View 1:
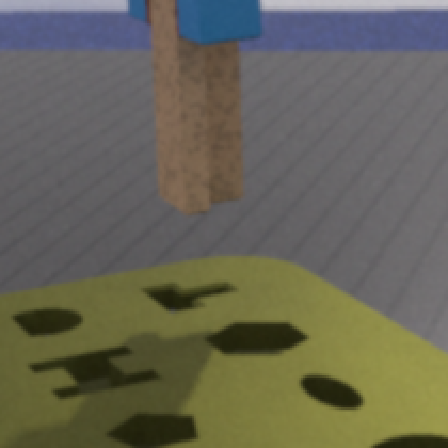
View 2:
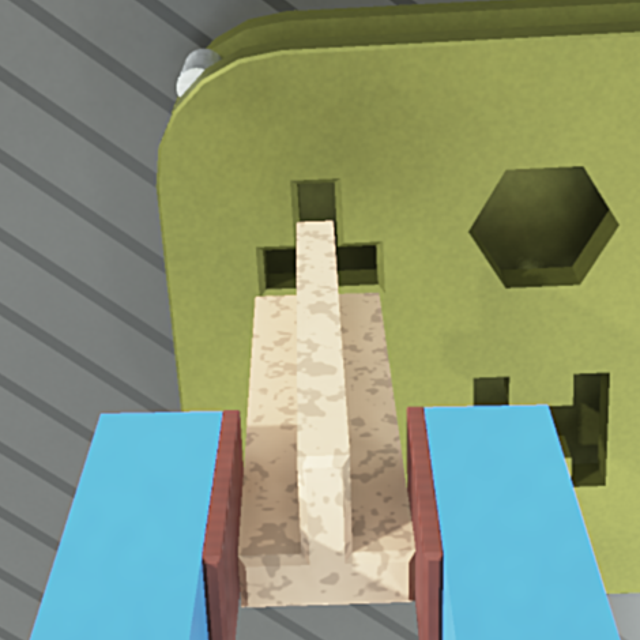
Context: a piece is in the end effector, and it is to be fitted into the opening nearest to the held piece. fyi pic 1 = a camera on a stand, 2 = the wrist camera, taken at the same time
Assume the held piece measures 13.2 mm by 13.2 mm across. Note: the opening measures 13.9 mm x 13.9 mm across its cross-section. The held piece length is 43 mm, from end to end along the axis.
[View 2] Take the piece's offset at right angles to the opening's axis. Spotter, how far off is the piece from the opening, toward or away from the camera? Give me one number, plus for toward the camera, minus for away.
+3.3 mm
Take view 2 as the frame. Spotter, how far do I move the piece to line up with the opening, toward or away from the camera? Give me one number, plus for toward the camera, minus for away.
-3.3 mm
